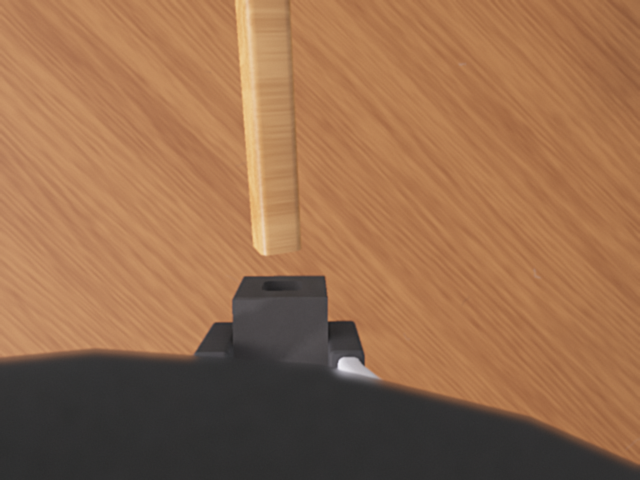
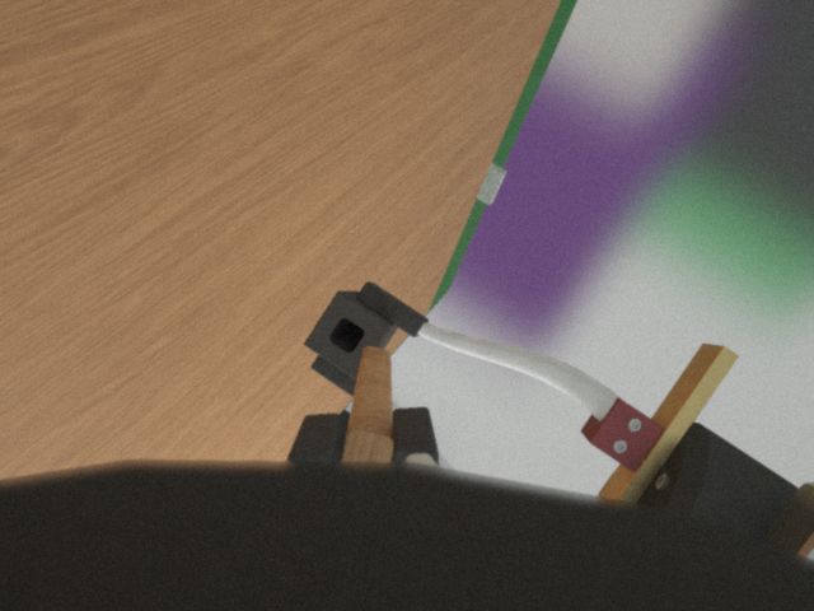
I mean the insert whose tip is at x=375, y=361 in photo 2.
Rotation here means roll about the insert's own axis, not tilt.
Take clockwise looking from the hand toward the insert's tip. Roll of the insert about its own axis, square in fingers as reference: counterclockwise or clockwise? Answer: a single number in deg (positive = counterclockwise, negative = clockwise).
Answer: -17.0
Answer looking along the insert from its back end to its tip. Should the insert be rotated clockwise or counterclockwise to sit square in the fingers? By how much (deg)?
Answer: Counterclockwise, 17.0°
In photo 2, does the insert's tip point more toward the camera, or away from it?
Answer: Away
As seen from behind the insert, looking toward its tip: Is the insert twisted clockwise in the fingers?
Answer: Yes
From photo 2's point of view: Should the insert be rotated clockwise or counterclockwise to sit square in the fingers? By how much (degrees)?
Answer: Counterclockwise, 17.0°
